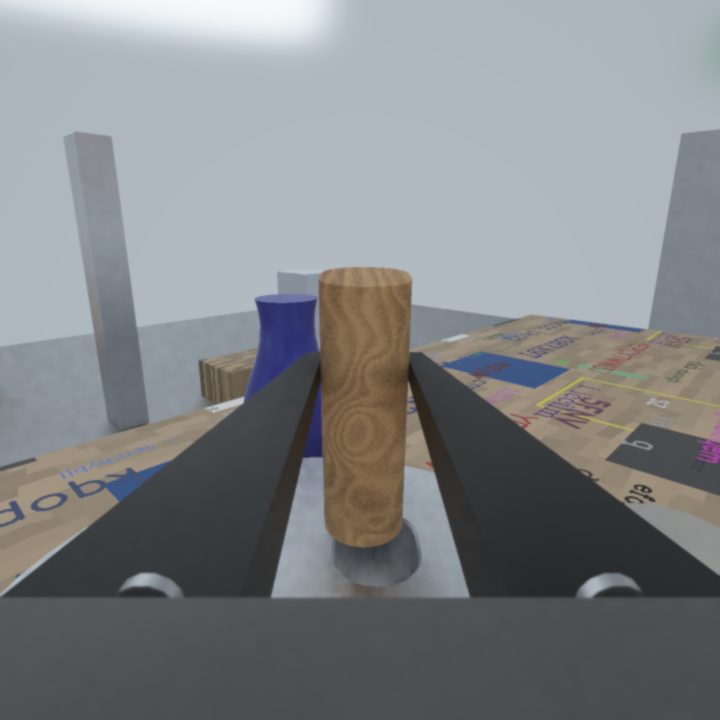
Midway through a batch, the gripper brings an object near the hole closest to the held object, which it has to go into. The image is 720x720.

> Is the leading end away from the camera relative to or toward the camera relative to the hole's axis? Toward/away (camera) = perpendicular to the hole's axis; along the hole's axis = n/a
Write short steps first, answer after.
Leading end at (363, 510), hole at (375, 544)
Gap along the axis ≈ 10.0 mm
Pushed straight in, it lands at (363, 534)
Its miss has a component of 9.8 px away from the camera
Scale that way ≈ 1.74 px/mm
Offset = 9.8 / 1.74 = 5.6 mm
Answer: Away
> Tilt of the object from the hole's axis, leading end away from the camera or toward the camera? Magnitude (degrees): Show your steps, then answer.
Leading end at (363, 510)
50 mm back along its center line: (364, 385)
If it were straight, that would be at (363, 381)
The difference has a component of 2.8 px toward the camera
At about 0.95 px/mm, that's 2.8 / 0.95 = 2.9 mm
Its back end leans asin(2.9 / 50) = 3° that way, so its leading end points away from the camera
Answer: Away, 3°
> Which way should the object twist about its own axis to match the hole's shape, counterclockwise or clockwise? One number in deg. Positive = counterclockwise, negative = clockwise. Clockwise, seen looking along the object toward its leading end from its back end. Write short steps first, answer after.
Across its leading end, its midline runs from (325, 510) to (401, 510)
Matched to the hole, that would run from (325, 510) to (401, 510)
So it's rolled about 0°
Answer: 0
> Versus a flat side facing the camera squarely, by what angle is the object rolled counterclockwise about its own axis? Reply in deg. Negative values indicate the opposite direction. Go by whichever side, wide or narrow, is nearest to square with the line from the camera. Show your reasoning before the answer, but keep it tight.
Across its leading end, its midline runs from (325, 510) to (401, 510)
Square to the camera, that would run from (325, 510) to (401, 511)
So it's rolled about 1° counterclockwise
Answer: 1
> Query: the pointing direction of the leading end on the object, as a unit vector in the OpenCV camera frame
[0.00, 0.94, 0.33]
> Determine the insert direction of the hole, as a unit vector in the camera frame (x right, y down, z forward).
[0.00, 0.96, 0.27]
